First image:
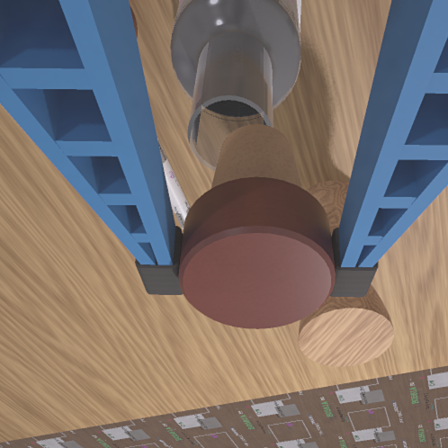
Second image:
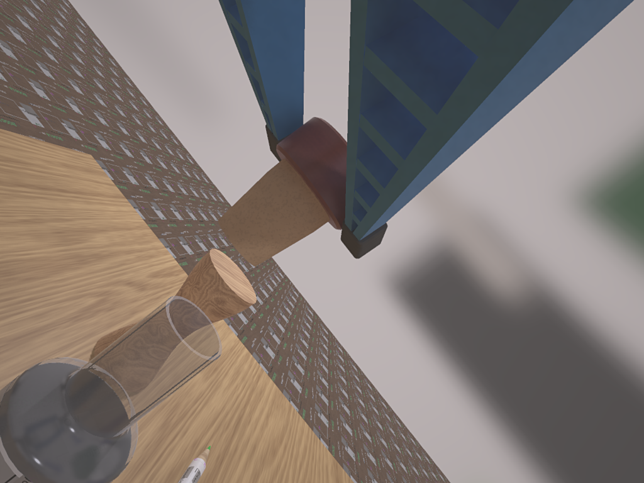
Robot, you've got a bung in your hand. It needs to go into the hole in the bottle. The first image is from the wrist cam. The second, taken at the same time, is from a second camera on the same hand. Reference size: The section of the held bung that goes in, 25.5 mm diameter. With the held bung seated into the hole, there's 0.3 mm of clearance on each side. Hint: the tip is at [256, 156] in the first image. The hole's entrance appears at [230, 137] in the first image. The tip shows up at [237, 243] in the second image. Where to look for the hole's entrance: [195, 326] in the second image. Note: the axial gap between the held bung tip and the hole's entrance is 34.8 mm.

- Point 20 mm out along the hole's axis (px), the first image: [228, 172]
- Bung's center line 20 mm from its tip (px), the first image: [256, 206]
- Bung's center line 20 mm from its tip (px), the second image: [284, 207]
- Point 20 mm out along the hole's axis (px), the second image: [236, 294]
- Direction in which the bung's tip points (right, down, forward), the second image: [-0.79, 0.61, -0.03]
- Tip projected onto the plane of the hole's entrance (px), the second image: [158, 305]
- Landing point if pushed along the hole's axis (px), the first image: [257, 92]

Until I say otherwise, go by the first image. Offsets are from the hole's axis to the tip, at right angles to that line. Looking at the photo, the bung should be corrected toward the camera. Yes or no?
No

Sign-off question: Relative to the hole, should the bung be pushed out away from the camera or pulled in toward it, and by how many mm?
Out away from the camera, 15.9 mm

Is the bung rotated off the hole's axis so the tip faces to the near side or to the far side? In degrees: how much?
4 deg to the near side

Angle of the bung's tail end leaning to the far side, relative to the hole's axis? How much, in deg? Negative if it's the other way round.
4

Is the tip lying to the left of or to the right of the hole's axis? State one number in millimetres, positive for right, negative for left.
8.1

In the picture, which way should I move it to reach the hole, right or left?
left

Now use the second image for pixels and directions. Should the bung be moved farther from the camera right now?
Yes

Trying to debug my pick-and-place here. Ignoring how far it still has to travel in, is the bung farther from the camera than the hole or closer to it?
Closer
